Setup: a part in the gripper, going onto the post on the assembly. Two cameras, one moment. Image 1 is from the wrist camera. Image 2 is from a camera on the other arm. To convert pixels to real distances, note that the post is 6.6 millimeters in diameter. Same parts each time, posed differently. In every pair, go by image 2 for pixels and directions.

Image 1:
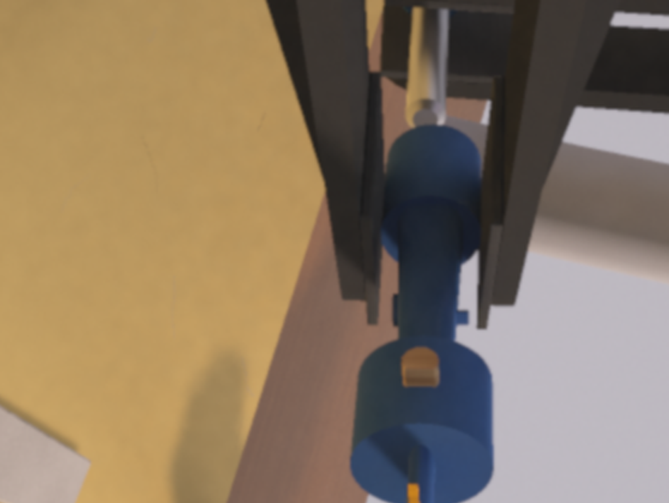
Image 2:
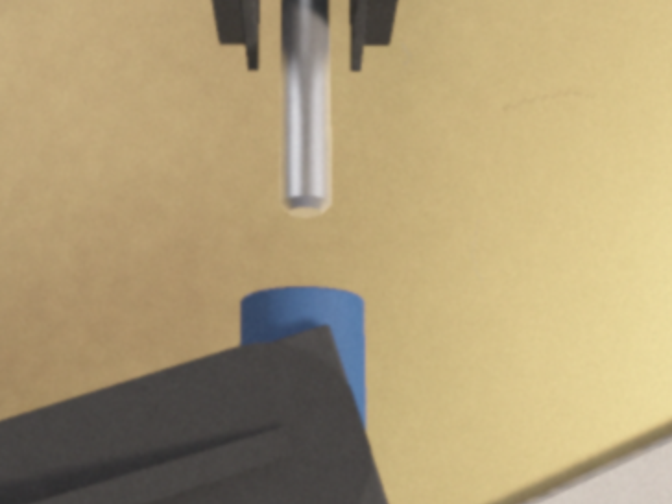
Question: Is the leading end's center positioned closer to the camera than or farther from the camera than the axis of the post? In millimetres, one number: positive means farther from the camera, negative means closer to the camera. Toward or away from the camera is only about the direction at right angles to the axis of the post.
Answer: -1.7
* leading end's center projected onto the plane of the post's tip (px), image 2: [302, 208]

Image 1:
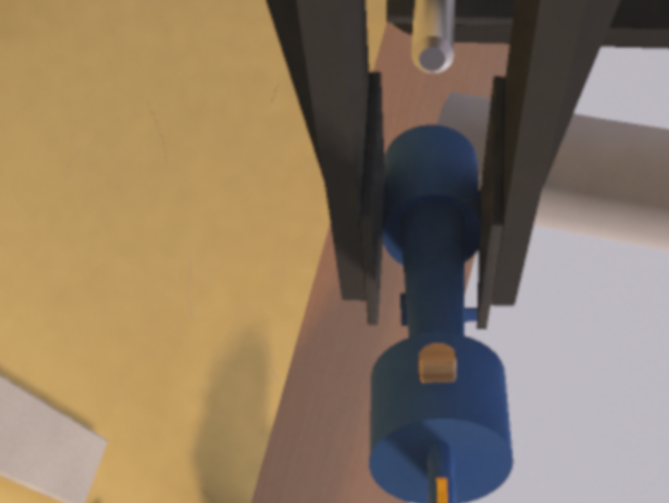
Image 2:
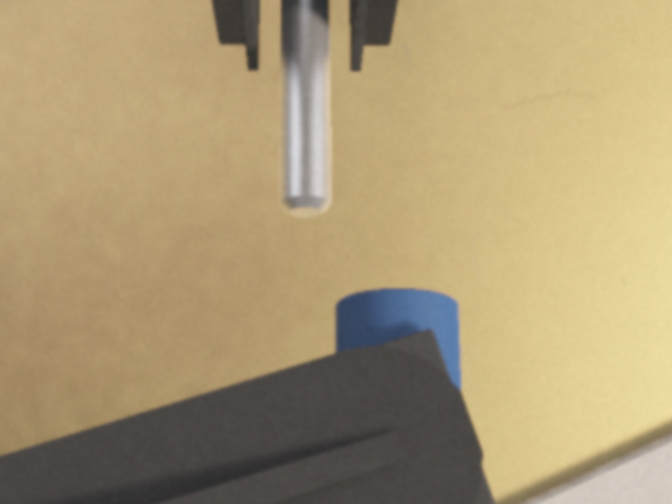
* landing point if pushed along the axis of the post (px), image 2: [394, 211]
